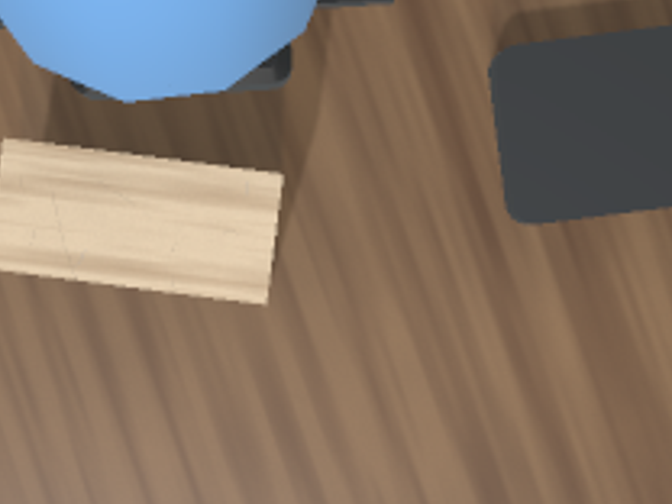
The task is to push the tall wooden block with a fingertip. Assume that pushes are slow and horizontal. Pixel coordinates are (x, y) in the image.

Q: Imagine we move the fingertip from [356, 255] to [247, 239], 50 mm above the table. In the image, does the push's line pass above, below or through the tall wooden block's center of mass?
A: Through it

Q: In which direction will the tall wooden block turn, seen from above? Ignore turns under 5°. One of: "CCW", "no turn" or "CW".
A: no turn
